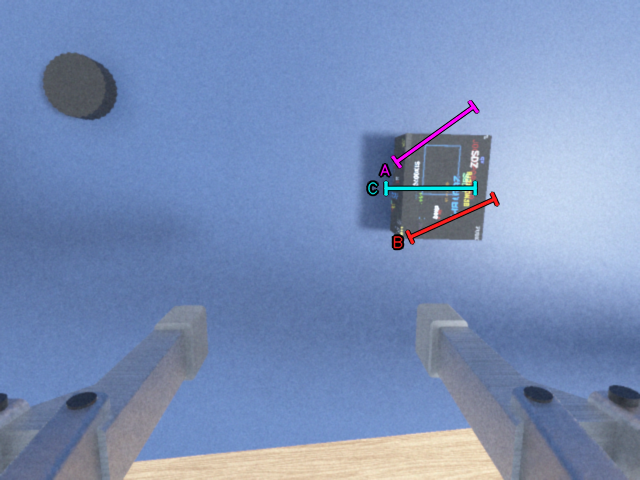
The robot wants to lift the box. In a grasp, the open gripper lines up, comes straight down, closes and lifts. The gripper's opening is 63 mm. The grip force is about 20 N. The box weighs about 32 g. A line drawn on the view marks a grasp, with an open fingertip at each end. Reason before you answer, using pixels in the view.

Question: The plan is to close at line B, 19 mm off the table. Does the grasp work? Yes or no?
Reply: Open fingertips: (410, 237) and (494, 199)
Way in: a finger hits the box at (411, 231).
Answer: No
